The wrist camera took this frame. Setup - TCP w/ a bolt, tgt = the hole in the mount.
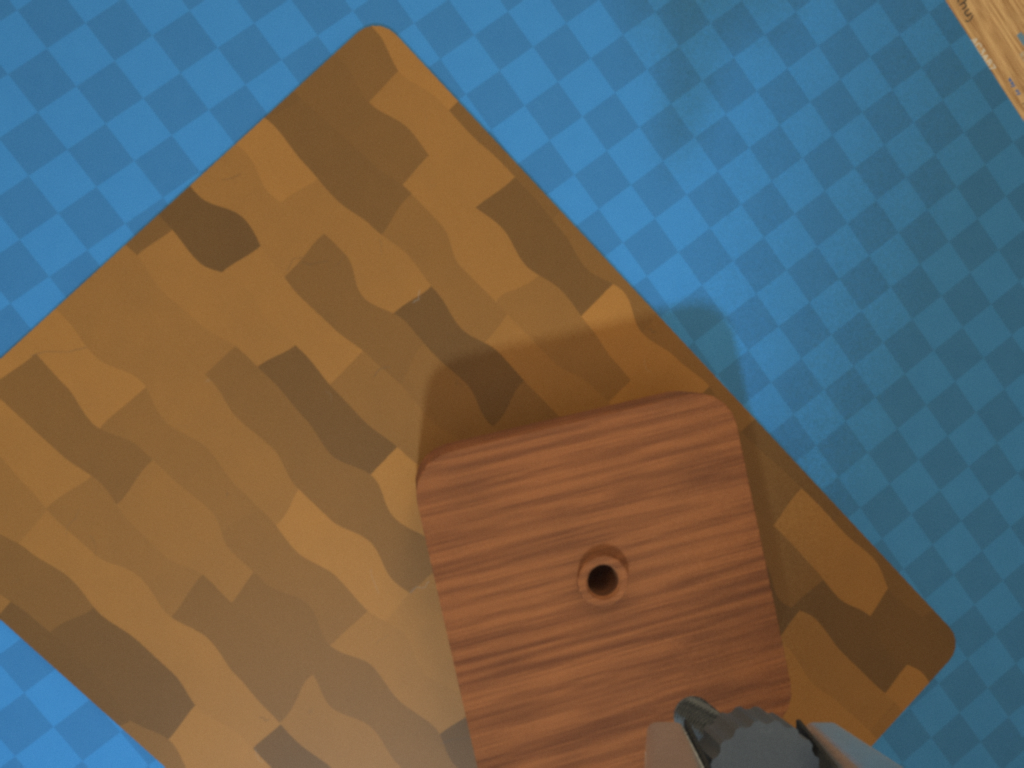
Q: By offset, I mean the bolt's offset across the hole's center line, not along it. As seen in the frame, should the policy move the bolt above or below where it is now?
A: Above
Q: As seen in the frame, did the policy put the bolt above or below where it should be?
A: Below
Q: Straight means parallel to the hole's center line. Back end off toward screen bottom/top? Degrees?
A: Toward screen top, 6.4°
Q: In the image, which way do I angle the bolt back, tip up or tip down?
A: Tip up
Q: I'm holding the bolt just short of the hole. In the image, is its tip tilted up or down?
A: Down
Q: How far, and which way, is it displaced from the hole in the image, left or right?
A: 0.6 mm left
